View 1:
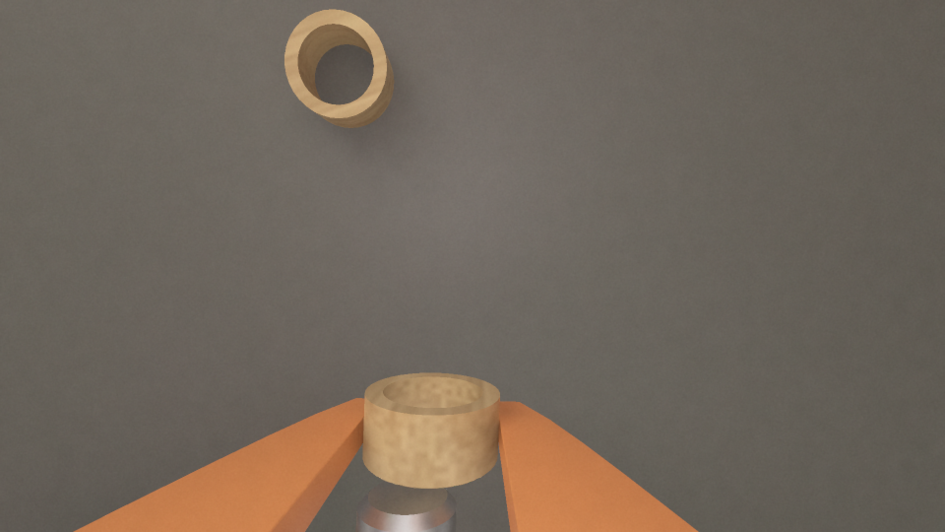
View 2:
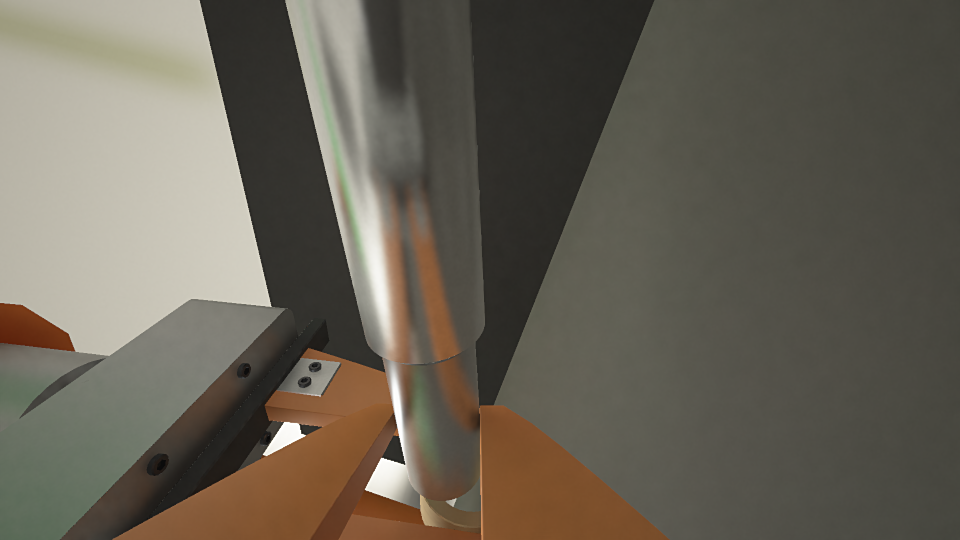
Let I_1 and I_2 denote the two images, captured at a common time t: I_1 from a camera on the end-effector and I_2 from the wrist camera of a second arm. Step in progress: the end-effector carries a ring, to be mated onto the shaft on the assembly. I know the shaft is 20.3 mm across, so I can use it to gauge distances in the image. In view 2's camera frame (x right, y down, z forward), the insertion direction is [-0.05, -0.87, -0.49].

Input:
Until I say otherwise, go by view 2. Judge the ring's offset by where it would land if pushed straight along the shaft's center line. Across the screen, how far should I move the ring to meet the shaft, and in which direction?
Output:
7 mm to the left

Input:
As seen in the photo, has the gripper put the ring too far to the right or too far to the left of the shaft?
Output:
It has put it too far to the right.

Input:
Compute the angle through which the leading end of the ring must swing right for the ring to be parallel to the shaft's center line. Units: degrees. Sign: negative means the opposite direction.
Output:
-6

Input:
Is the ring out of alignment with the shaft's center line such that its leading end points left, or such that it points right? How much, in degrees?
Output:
Right, 6°

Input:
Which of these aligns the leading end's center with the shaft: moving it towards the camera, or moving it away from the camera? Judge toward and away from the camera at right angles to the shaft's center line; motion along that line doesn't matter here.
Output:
Towards

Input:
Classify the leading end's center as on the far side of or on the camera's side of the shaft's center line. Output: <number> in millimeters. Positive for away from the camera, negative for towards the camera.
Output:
2

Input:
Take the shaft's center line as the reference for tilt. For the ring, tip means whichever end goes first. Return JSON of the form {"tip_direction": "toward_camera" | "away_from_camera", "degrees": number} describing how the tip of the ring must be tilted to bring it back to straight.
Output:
{"tip_direction": "away_from_camera", "degrees": 2}

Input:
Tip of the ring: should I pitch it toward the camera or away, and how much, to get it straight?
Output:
Away, 2°

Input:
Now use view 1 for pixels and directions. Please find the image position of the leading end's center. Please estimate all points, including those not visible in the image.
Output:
(431,451)

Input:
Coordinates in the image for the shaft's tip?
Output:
(408,494)

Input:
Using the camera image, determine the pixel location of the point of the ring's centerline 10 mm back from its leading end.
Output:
(432,407)

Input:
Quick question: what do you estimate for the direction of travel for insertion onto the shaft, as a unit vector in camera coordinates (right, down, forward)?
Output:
[-0.03, 0.99, -0.10]

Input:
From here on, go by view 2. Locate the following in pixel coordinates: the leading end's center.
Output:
(471,471)

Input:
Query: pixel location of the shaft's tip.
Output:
(445,468)

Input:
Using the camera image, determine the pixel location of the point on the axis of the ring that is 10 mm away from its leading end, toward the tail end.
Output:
(470,491)

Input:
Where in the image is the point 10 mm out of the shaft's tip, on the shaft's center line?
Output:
(448,490)

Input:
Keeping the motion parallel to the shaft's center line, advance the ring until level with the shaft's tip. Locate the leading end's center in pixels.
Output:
(470,457)

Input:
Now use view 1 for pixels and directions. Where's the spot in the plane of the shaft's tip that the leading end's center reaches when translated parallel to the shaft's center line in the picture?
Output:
(430,481)
